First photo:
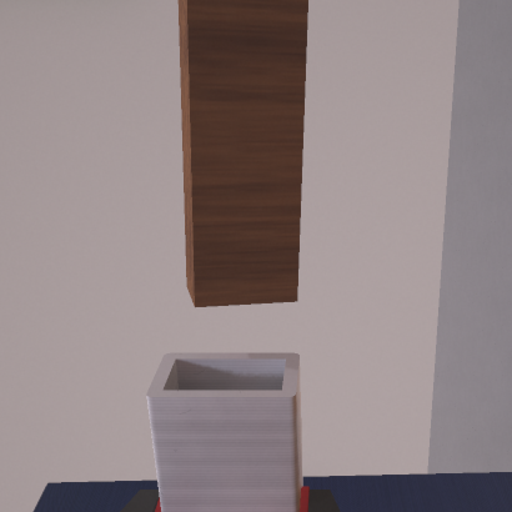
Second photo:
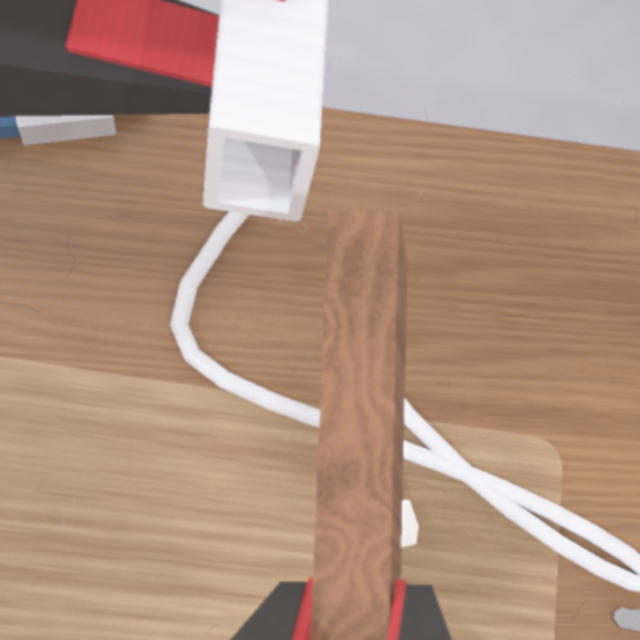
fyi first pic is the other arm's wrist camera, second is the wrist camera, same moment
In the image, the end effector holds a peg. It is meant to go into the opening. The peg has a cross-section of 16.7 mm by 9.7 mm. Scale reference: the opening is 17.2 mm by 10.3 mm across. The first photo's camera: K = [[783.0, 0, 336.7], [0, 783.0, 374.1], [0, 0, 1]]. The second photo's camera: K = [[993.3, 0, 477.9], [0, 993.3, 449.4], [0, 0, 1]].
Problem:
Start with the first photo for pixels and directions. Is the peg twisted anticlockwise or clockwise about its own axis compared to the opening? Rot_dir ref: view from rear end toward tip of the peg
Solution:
anticlockwise

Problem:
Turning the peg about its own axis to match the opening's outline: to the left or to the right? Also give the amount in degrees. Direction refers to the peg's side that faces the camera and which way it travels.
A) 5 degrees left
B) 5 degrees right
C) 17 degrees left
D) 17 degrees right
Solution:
C

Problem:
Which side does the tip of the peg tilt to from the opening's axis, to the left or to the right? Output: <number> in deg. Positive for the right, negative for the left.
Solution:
-3

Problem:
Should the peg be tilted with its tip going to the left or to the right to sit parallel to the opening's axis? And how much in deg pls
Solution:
3 degrees right

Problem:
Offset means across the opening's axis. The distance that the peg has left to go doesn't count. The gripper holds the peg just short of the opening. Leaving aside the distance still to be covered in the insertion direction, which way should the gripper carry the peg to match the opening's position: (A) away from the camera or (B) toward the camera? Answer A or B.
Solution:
B

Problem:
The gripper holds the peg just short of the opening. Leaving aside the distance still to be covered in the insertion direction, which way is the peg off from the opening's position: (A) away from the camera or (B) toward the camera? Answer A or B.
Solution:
A
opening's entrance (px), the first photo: (226, 373)
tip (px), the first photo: (241, 294)
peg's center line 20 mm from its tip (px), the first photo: (241, 171)
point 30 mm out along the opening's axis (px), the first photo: (212, 172)
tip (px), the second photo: (370, 237)
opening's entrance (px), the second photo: (258, 177)
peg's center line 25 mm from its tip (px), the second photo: (365, 403)
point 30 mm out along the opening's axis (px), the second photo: (242, 375)
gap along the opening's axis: 6.4 mm
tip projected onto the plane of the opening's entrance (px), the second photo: (371, 198)
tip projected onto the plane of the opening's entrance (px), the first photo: (243, 329)
